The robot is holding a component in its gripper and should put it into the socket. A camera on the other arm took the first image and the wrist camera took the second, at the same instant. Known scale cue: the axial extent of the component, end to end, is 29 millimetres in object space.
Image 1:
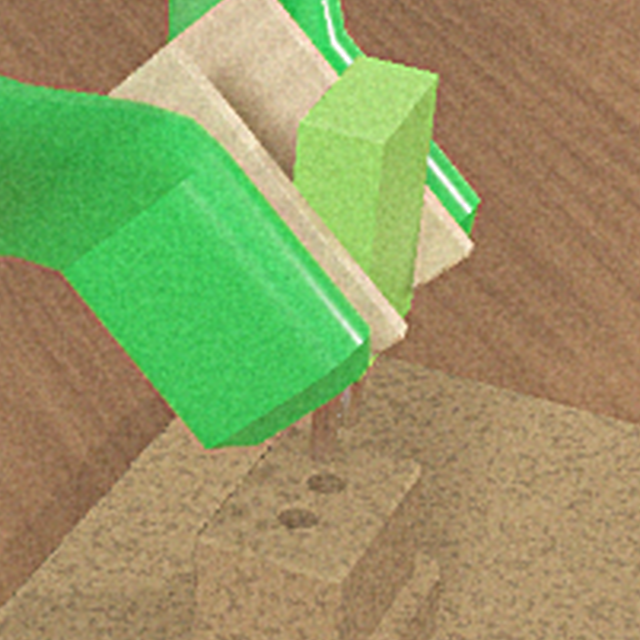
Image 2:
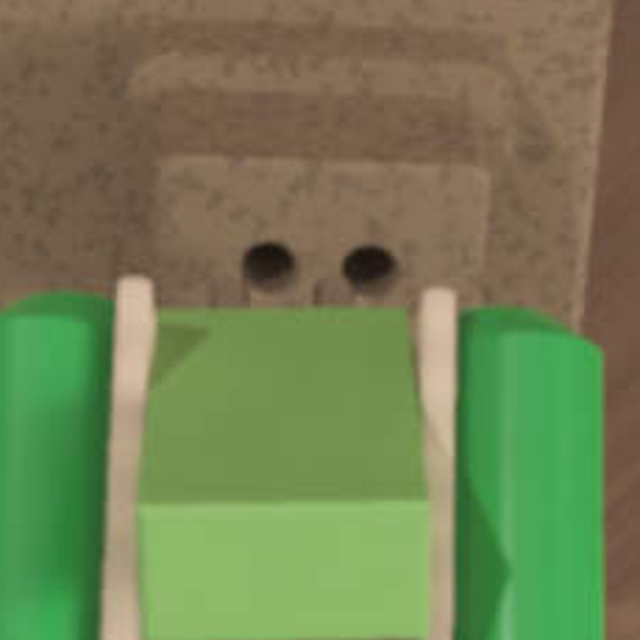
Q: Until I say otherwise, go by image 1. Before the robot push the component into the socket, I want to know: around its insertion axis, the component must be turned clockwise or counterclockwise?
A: Clockwise
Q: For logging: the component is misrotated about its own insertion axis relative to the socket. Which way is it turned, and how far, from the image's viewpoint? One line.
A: counterclockwise 2 degrees
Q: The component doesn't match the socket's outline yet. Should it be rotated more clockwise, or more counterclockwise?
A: It should be rotated more clockwise.
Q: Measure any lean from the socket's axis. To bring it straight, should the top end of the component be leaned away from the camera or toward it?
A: Lean it 2 degrees away from the camera.
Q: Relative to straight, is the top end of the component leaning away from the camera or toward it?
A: It leans 2 degrees toward the camera.
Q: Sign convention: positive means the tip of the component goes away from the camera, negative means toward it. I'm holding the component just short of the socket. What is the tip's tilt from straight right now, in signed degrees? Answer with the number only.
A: 2
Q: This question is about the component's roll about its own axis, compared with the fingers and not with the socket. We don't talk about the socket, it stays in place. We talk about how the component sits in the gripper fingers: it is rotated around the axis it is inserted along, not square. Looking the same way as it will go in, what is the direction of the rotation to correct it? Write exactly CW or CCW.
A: CW
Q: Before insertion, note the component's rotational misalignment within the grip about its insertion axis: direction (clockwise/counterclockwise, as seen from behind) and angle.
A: Counterclockwise, 2°
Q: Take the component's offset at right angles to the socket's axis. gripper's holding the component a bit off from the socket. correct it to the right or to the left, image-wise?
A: to the left
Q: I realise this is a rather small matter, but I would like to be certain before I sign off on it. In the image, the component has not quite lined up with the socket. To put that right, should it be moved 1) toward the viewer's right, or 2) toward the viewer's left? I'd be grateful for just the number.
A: 2
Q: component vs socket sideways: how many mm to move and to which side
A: 1.4 mm, left
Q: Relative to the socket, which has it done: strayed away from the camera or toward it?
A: away
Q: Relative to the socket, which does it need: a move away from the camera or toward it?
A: toward
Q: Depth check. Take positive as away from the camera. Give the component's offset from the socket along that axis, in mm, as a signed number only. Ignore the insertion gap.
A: +1.4
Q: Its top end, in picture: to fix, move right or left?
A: left
